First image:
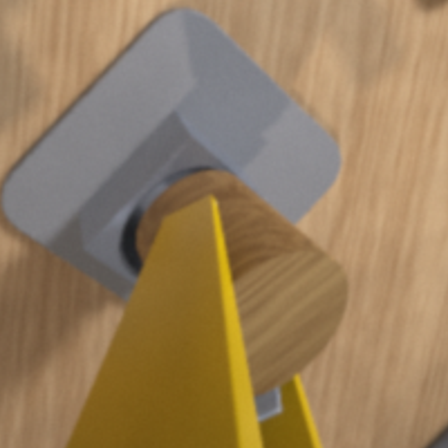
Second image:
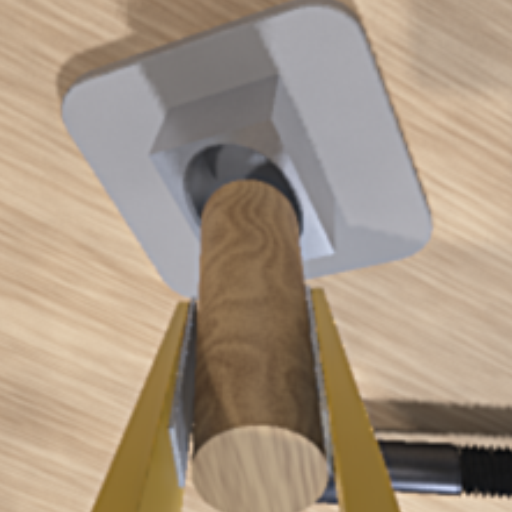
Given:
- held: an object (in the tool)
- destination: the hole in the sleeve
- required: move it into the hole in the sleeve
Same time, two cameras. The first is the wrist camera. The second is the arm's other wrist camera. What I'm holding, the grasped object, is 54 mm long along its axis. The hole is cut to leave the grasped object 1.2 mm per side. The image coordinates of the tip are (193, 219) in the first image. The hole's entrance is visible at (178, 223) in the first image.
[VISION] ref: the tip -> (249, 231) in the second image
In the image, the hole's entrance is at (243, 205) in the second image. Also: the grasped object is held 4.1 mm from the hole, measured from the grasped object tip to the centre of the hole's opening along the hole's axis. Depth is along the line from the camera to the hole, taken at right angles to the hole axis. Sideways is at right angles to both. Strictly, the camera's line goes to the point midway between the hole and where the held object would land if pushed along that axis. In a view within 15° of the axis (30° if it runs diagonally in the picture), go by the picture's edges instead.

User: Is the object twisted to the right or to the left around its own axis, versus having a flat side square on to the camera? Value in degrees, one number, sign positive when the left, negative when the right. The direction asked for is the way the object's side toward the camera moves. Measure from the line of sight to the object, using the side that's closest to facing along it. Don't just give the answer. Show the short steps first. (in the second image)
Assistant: Across its tip, its midline runs from (202, 236) to (297, 226)
Square to the camera, that would run from (202, 233) to (297, 229)
So it's rolled about 5° to the left
=> 5
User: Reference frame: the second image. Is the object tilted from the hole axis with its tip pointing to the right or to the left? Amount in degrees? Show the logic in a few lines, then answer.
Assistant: Tip at (249, 231)
50 mm back along its center line: (259, 450)
If it were straight, that would be at (213, 435)
The difference has a component of 47.8 px to the right
At about 5.92 px/mm, that's 47.8 / 5.92 = 8.1 mm
Its back end leans asin(8.1 / 50) = 9° that way, so its tip points to the left
=> left, 9°
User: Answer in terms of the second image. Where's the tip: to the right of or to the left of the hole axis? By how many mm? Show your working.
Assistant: Tip at (249, 231), hole at (243, 205)
Gap along the axis ≈ 4.1 mm
Pushed straight in, it lands at (252, 219)
Its miss has a component of 10.6 px to the right
Scale that way ≈ 4.22 px/mm
Offset = 10.6 / 4.22 = 2.5 mm
=> right, 2.5 mm
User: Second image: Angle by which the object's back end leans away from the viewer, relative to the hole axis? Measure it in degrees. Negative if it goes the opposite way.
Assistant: 3
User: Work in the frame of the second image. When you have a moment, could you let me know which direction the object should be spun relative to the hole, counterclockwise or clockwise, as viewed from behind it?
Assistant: Counterclockwise
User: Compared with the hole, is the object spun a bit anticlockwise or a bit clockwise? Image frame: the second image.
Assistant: clockwise
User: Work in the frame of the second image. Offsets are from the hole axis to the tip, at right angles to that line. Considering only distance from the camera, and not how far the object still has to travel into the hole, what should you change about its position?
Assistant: Move it closer to the camera
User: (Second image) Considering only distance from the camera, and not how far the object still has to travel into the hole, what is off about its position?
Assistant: It is too far from the camera
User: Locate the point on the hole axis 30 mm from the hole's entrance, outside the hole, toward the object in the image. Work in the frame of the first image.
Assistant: (208, 292)
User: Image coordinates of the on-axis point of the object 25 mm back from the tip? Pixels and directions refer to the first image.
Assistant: (221, 257)
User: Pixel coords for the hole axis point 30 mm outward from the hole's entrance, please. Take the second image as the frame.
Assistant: (224, 305)
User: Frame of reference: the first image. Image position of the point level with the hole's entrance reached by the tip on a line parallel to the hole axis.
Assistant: (189, 211)
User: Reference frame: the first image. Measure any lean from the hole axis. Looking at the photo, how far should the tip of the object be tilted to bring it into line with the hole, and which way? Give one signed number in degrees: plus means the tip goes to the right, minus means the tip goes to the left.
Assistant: 4°
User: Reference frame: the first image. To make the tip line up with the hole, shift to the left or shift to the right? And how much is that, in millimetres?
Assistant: left, 4.0 mm
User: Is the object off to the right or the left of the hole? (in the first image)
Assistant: It's off to the right.
